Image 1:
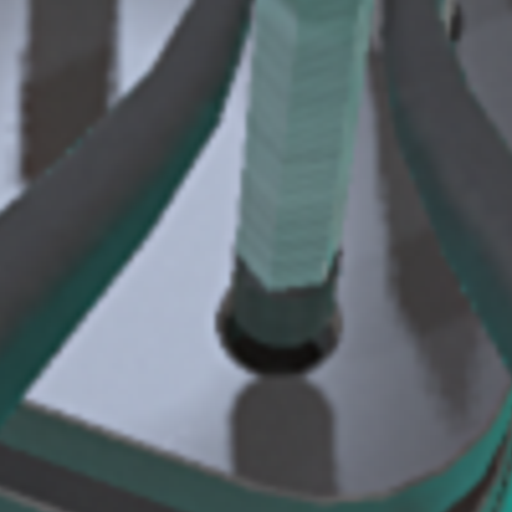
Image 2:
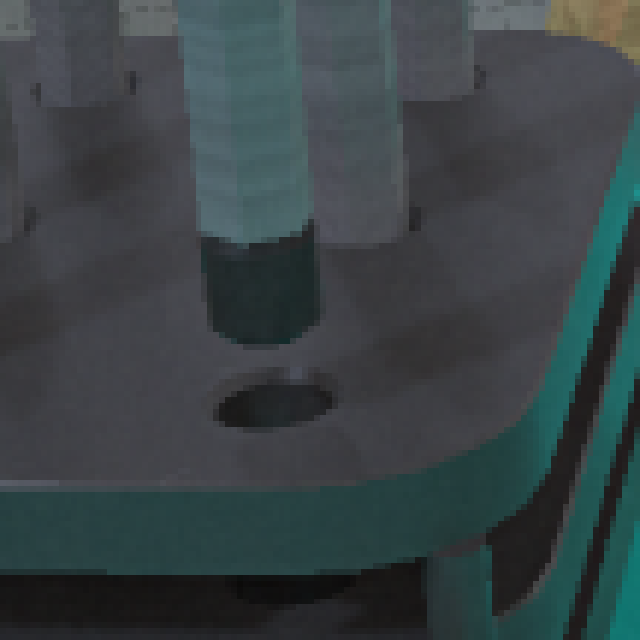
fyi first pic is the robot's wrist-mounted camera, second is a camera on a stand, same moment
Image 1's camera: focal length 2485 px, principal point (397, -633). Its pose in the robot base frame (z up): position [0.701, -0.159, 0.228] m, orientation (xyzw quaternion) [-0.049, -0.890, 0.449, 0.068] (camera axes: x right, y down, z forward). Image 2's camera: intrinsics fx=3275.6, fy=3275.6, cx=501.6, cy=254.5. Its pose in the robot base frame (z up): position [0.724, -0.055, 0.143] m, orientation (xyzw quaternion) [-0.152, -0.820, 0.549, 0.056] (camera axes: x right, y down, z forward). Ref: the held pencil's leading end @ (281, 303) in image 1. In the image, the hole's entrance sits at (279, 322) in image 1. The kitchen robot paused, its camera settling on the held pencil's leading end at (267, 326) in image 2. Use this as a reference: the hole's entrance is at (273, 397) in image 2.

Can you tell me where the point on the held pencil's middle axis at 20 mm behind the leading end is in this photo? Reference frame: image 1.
(297, 164)

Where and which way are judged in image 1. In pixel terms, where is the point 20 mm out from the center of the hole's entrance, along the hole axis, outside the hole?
(291, 179)

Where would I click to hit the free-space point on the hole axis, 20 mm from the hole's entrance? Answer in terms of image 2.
(245, 157)

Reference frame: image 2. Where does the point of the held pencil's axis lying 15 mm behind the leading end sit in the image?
(249, 144)

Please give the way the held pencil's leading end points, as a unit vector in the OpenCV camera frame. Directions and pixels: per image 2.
[0.06, 0.90, 0.43]

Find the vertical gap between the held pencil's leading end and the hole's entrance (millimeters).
7.4

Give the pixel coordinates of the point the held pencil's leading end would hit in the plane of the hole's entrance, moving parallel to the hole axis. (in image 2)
(277, 414)

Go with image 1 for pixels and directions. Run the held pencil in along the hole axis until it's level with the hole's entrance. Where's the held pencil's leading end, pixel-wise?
(277, 354)

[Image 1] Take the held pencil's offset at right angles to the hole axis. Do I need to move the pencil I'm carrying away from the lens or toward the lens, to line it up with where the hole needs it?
I need to move it away from the lens.

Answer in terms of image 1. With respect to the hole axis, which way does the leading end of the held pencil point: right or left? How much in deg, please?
1° left

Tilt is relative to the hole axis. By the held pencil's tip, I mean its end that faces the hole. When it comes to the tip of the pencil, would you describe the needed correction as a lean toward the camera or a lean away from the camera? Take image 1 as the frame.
Toward

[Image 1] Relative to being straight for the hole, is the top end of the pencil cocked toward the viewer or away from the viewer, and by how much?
Toward the viewer, 3°

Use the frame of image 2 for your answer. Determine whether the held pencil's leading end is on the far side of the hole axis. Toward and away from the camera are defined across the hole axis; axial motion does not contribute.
no

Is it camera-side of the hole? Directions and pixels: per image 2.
Yes.

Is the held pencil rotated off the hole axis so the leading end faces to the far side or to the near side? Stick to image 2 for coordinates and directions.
far side

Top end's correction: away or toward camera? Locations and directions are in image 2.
away
